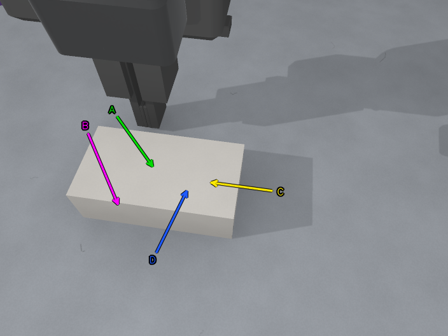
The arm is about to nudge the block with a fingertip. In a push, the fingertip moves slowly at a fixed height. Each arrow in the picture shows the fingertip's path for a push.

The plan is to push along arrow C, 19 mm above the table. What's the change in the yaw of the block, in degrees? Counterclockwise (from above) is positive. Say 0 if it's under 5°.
0
